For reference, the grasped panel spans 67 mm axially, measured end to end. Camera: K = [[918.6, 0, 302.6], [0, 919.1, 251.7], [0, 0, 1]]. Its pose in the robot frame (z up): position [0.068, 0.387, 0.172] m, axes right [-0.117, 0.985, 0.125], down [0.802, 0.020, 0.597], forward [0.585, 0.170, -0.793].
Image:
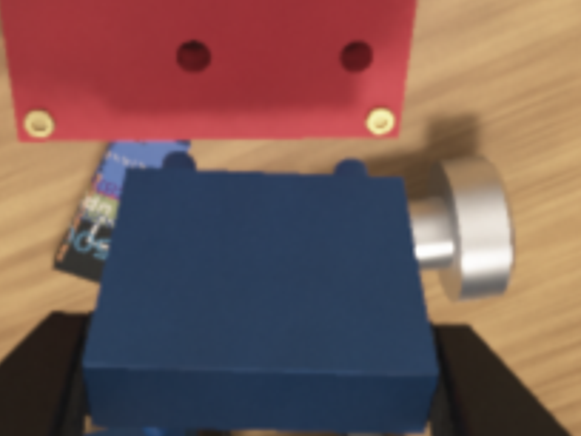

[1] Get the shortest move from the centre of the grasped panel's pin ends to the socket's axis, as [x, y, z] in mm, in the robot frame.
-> [-16.0, 3.0, 0.0]
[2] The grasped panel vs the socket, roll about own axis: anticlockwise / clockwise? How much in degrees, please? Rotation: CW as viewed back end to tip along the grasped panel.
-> 0°
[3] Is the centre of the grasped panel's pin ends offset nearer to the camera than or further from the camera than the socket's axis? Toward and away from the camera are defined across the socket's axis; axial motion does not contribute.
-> further
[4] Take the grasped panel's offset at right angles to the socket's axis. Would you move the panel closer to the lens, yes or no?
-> Yes
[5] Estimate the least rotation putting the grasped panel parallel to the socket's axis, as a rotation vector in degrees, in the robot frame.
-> [-6, -3, 0]
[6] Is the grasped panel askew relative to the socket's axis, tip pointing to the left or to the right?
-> right
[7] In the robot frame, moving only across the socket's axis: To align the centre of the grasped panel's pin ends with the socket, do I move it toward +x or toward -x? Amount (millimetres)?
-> 16 mm -x
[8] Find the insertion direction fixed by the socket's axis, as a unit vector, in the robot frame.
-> [0.00, 0.00, -1.00]
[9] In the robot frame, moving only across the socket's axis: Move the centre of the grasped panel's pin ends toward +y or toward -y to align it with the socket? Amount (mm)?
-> 3 mm +y
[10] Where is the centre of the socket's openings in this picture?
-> [276, 57]
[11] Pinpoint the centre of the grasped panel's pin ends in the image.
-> [265, 167]
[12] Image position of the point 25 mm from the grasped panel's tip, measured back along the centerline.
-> [263, 238]
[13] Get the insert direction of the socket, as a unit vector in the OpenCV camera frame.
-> [-0.12, -0.60, 0.79]
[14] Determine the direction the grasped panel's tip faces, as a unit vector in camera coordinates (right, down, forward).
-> [-0.02, -0.64, 0.77]
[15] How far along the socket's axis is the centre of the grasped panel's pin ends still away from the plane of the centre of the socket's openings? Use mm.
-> 22 mm
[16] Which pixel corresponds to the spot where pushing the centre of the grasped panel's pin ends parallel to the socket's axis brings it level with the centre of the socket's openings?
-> [256, 119]
